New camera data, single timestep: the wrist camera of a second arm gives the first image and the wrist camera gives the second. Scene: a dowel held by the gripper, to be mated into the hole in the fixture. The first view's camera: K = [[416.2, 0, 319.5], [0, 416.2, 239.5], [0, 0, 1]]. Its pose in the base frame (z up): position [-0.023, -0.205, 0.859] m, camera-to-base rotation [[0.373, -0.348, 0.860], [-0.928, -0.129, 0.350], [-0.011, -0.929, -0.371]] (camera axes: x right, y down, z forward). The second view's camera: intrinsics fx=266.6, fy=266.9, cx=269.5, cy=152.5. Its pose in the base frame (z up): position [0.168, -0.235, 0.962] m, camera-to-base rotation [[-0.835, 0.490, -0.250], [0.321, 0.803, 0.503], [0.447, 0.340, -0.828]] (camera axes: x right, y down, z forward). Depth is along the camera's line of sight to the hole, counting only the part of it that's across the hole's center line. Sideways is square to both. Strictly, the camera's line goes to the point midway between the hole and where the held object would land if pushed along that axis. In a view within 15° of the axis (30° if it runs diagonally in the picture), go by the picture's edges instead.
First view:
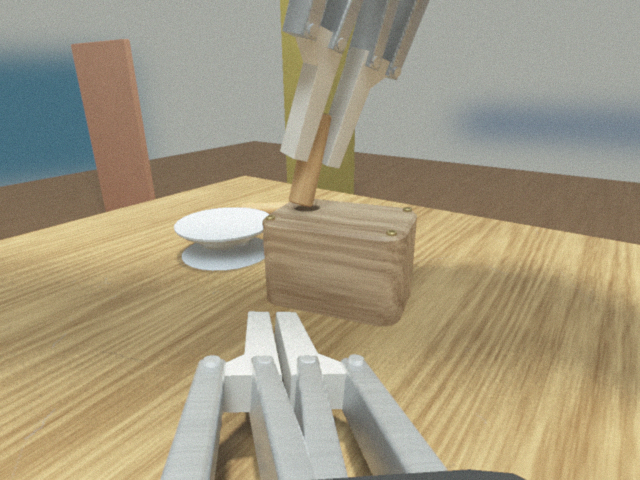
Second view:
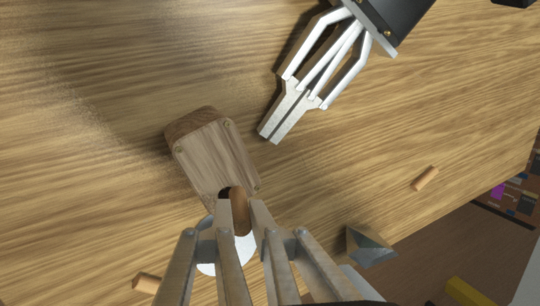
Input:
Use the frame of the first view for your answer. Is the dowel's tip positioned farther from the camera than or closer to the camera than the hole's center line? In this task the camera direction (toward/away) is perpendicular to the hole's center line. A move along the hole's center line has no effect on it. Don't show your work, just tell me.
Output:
Closer
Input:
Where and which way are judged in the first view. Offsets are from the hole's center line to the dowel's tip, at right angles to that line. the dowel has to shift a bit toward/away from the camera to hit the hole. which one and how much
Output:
away, 6 mm
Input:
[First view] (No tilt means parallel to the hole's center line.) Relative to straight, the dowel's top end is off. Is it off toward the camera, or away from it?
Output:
away
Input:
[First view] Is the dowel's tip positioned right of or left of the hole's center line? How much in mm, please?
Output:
Left, 3 mm
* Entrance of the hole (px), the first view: [307, 207]
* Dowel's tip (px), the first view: [300, 203]
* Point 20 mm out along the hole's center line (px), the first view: [306, 168]
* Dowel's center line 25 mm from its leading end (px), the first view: [311, 152]
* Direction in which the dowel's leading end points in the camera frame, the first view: [-0.21, 0.96, 0.18]
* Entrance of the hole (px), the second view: [226, 195]
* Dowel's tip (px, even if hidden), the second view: [237, 192]
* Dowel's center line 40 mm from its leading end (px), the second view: [241, 225]
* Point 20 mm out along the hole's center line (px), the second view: [235, 209]
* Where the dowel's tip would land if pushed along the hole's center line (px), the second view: [235, 190]
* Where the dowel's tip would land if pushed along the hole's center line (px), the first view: [300, 211]
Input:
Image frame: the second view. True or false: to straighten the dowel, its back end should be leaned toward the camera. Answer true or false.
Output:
false
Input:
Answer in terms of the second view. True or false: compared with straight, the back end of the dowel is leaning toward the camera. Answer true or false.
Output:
true
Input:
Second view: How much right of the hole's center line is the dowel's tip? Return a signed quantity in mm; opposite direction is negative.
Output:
7
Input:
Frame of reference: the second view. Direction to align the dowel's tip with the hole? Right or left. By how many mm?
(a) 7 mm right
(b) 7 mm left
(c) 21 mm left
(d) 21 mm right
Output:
b
